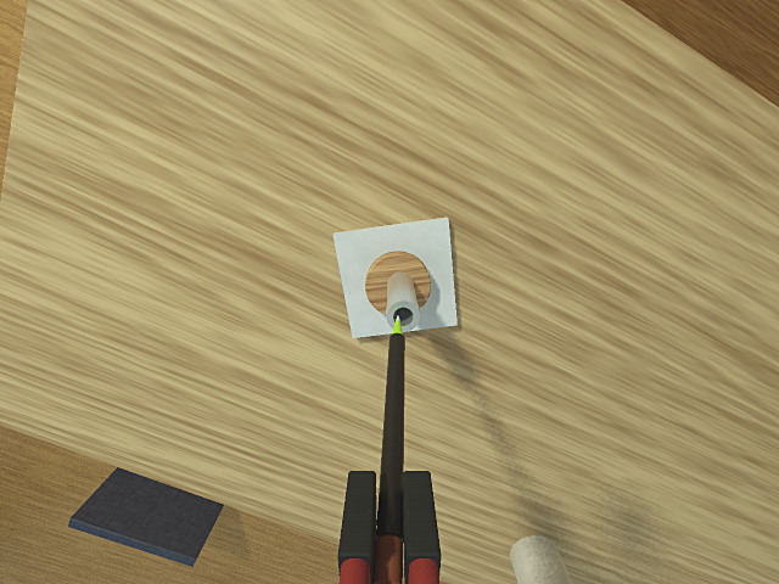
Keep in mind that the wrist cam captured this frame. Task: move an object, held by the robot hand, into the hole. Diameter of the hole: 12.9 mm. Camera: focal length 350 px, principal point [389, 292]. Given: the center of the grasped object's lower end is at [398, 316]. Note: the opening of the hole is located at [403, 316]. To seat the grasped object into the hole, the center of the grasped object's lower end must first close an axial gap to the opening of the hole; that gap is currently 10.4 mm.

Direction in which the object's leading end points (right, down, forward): [0.04, -0.55, 0.83]

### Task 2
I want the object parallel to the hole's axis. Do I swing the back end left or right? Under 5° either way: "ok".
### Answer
ok
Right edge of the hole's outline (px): [413, 316]
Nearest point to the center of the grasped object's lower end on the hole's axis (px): [403, 323]
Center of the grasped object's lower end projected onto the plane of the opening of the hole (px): [397, 309]
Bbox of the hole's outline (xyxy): [393, 307, 413, 325]

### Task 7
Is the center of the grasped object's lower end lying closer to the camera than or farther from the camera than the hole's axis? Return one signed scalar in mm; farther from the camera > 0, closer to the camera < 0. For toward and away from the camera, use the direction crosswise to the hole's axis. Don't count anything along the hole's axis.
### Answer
-5

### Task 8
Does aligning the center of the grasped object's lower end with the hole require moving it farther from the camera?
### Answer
Yes

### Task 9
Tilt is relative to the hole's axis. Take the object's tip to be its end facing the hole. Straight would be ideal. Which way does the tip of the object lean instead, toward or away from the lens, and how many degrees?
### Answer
Toward the lens, 14.5°

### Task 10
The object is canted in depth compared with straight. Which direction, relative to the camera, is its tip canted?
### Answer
Toward the camera
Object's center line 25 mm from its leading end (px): [397, 343]
